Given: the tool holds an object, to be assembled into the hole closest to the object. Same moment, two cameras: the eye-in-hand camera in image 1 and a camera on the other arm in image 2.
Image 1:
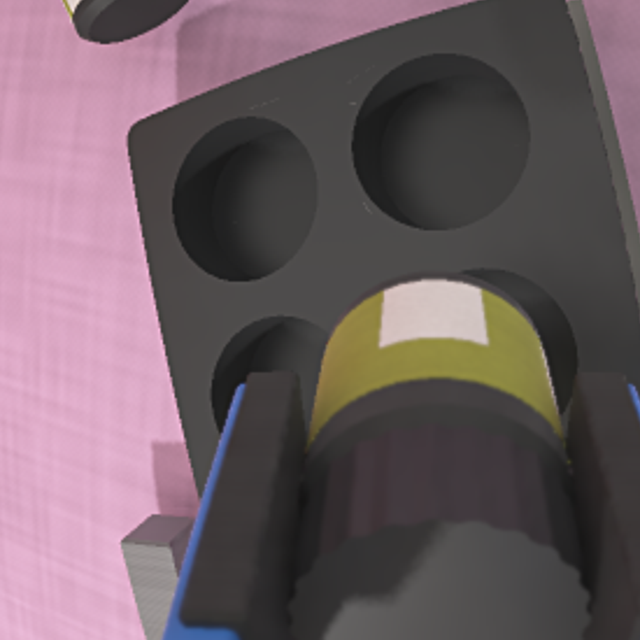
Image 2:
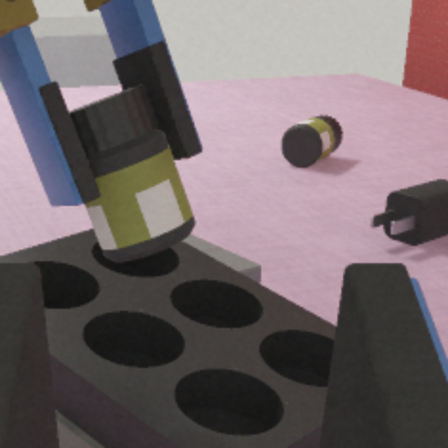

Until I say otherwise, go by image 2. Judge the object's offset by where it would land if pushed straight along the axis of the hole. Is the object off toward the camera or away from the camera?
toward the camera

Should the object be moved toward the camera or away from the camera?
away from the camera

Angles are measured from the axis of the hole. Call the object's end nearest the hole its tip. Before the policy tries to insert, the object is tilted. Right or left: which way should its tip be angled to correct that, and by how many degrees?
Left, 28 degrees

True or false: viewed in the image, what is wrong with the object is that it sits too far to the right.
True

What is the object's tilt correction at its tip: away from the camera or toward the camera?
The tip needs 14° away from the camera.

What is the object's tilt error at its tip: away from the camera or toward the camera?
The tip is off by 14° toward the camera.

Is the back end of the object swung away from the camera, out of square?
Yes
